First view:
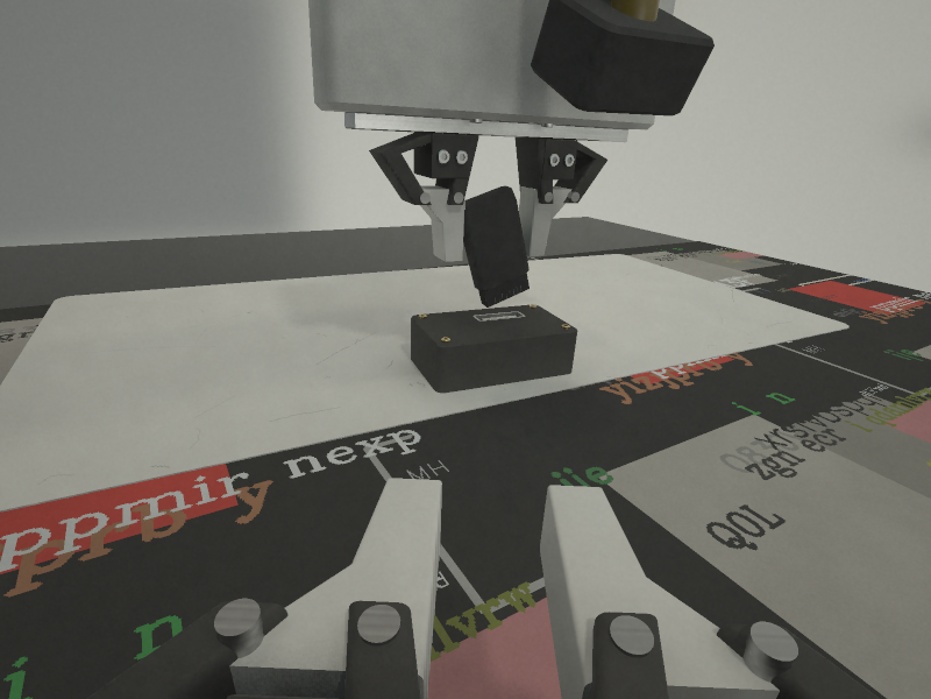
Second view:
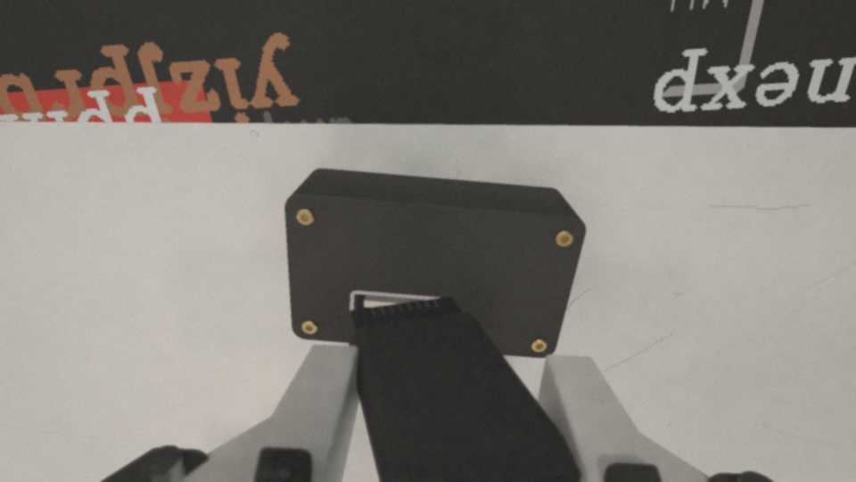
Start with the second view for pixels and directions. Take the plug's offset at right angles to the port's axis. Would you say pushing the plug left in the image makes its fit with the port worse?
No

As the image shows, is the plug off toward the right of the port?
Yes

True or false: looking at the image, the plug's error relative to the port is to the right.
True

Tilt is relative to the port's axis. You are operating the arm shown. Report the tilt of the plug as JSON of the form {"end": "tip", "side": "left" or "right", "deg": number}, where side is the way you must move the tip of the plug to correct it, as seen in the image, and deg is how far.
{"end": "tip", "side": "right", "deg": 18.5}

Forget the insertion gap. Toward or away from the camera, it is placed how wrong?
Too much toward the camera

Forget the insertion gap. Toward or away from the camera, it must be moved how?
Away from the camera

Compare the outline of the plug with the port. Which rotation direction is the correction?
Clockwise

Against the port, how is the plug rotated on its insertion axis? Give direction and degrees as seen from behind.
Anticlockwise 2.5°

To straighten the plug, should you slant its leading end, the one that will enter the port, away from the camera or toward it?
toward

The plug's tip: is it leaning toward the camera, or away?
away

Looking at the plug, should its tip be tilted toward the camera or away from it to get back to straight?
toward
